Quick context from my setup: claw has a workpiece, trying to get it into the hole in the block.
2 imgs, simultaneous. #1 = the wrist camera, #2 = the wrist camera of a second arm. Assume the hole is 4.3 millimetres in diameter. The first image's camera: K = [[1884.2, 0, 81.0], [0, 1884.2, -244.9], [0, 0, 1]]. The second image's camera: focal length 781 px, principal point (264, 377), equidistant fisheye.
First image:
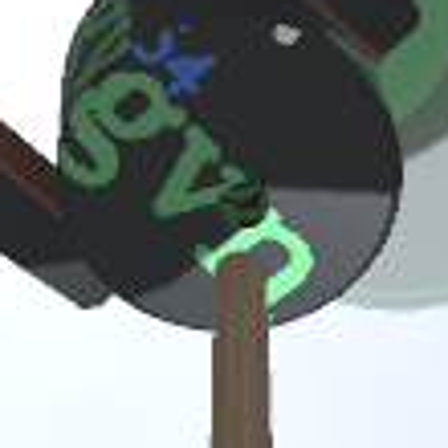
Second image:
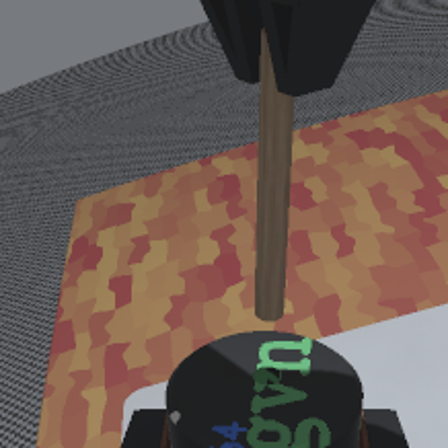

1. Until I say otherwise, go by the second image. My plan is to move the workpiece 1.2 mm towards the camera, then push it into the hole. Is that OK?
Not yet. That move goes the wrong way. Swing the workpiece's rear end 3° away from the camera, pivoting on its tip. Move the workpiece 1.2 mm away from the camera. Then push it straight in.
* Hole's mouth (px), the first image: (243, 205)
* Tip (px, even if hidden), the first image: (240, 271)
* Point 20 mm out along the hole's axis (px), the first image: (261, 341)
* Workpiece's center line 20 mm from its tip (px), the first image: (241, 425)
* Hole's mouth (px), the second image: (267, 375)
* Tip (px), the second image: (268, 314)
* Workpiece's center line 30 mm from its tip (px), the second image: (276, 108)
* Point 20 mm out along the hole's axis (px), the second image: (266, 256)
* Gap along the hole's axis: 11.6 mm
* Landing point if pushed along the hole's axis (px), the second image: (269, 380)
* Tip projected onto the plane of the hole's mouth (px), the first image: (231, 198)
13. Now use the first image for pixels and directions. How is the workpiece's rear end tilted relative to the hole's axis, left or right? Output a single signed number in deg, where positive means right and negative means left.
-3
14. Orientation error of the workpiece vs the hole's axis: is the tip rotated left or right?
Right
